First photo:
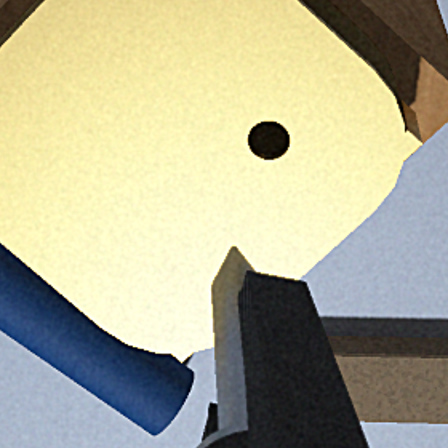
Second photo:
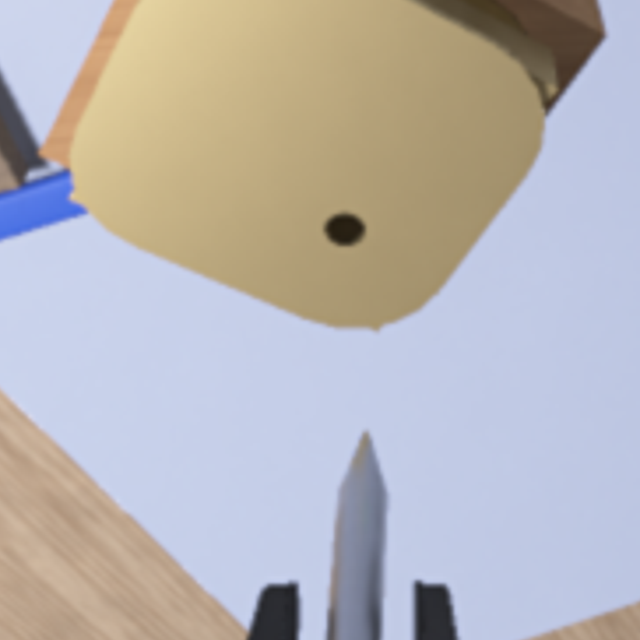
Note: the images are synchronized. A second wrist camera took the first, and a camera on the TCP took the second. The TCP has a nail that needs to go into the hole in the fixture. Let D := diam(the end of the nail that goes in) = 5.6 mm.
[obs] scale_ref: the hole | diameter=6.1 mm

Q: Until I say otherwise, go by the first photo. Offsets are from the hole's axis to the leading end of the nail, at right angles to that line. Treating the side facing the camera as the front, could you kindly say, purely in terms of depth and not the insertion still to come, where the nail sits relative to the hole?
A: In front of it
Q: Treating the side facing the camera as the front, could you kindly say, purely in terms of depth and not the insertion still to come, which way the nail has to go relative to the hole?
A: Toward the back
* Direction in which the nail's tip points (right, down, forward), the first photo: [0.00, -0.32, 0.95]
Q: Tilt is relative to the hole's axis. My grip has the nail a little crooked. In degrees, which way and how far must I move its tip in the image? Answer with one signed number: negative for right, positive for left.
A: -6°
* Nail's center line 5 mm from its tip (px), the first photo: (236, 272)
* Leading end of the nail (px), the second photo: (366, 433)
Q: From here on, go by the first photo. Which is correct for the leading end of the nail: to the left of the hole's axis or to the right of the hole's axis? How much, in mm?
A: 3 mm left
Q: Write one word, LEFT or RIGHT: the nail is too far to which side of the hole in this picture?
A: LEFT
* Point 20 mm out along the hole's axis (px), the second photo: (335, 320)
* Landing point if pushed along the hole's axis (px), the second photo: (381, 206)
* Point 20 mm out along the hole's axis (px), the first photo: (265, 202)
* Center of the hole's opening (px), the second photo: (345, 229)
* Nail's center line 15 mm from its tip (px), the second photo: (359, 548)
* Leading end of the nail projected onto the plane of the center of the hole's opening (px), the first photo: (248, 99)
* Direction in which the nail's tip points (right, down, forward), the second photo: [-0.01, -0.63, 0.78]
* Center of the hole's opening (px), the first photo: (268, 140)
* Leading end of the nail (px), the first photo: (233, 249)
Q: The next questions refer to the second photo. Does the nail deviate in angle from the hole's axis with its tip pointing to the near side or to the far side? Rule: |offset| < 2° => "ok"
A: Near side
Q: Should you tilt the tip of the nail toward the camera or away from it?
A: away
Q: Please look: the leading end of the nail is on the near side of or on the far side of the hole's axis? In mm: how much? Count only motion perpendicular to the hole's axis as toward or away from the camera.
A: 5 mm to the near side
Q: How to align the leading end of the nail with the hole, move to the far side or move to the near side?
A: Far side
